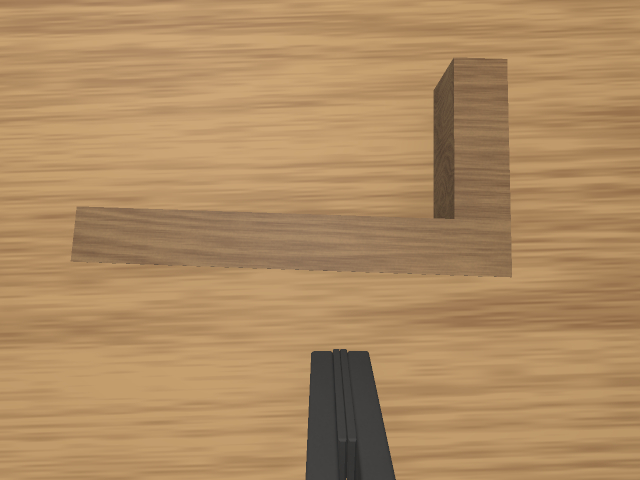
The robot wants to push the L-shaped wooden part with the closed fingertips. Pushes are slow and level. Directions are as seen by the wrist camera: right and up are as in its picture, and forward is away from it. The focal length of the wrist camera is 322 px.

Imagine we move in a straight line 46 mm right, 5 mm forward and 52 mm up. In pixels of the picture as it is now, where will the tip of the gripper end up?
(458, 226)

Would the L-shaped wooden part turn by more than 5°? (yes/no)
yes
